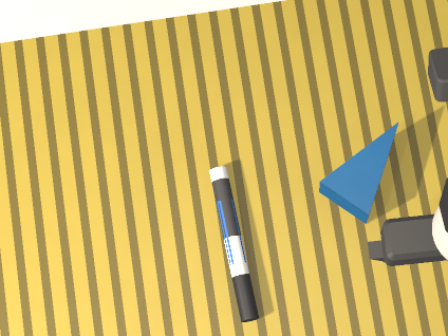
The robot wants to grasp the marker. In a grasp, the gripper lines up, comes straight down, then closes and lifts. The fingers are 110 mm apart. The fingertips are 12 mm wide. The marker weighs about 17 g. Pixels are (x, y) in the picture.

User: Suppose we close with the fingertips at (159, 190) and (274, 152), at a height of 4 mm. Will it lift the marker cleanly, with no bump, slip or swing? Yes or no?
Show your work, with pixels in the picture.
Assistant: Way in: clear.
The fingers overlap it by 12 mm from their tips.
Width at the pads: 16 mm
Once gripped, the pads press on it head-on.
Weight: about 17 g
Center of mass: (234, 244), 68 mm horizontally from the middle of where it's gripped
The pads can hold that.
Answer: Yes
